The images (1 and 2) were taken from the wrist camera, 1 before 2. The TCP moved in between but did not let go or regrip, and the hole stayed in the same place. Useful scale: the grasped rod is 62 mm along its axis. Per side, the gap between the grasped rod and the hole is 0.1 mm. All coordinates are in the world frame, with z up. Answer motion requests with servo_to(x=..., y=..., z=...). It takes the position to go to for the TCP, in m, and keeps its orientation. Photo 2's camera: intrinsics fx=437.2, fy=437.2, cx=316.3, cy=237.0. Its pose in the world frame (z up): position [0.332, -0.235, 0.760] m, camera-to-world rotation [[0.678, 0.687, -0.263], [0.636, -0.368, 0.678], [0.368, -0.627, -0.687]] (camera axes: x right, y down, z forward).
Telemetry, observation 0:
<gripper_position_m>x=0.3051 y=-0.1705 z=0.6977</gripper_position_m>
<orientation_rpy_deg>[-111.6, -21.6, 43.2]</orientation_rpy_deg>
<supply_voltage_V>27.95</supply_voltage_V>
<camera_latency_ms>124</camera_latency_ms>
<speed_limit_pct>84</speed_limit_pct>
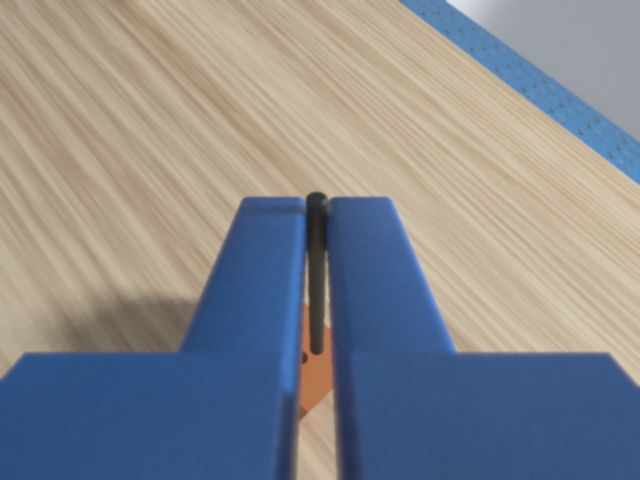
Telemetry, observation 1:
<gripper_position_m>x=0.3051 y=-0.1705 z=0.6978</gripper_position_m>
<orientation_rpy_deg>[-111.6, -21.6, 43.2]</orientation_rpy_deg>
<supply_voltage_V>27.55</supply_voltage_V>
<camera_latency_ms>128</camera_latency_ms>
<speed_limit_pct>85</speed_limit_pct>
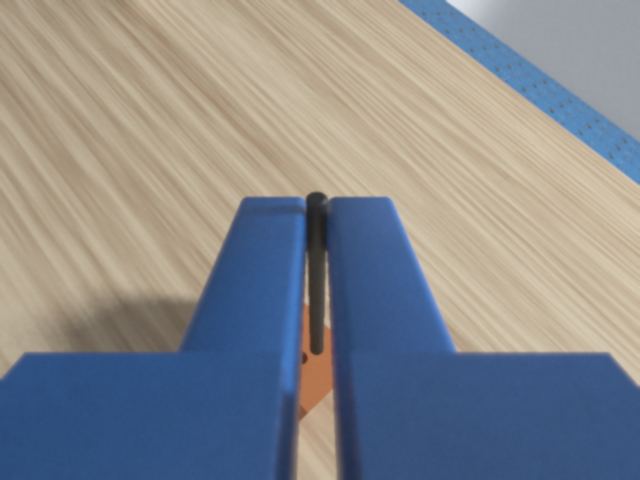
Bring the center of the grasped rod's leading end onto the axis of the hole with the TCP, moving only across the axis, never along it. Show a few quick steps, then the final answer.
Now at x=0.3051 y=-0.1705 z=0.6978
Move by x=-0.0019 y=-0.0021 z=0.0000
x: 0.3051 - 0.0019 = 0.3032
y: -0.1705 - 0.0021 = -0.1726
z: 0.6978 + 0.0000 = 0.6978
Answer: servo_to(x=0.3032, y=-0.1726, z=0.6978)
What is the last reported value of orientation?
[-111.6, -21.6, 43.2]
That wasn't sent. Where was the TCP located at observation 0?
x=0.3051 y=-0.1705 z=0.6977
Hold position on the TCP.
servo_to(x=0.3051, y=-0.1705, z=0.6978)
